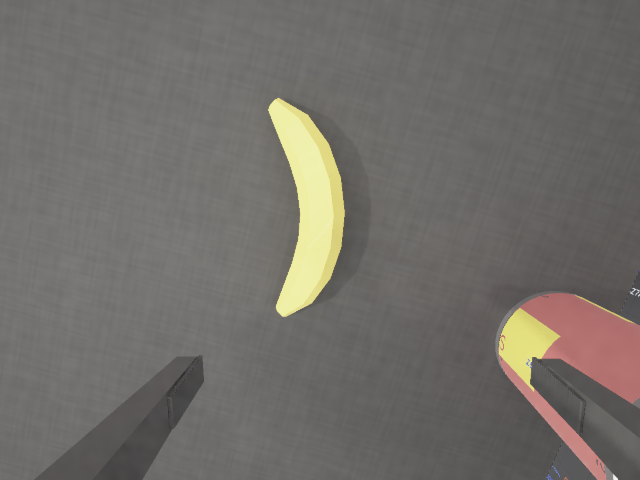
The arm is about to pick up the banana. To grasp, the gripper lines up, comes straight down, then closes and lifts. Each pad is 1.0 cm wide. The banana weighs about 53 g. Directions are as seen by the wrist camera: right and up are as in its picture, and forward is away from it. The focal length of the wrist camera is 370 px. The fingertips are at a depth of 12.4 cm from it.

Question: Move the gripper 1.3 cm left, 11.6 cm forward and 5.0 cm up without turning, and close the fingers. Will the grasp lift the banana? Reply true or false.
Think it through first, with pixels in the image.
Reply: Open fingertips: (238, 229) and (407, 228)
Their height above the table: 0.8 cm
Way in: clear.
The fingers overlap it by 1.6 cm from their tips.
Width at the pads: 2.8 cm
Once gripped, the pads press on it about 5° from head-on.
Weight: about 53 g
Center of mass: (311, 213), 1.2 cm horizontally from the middle of where it's gripped
The pads can hold that.
Answer: true
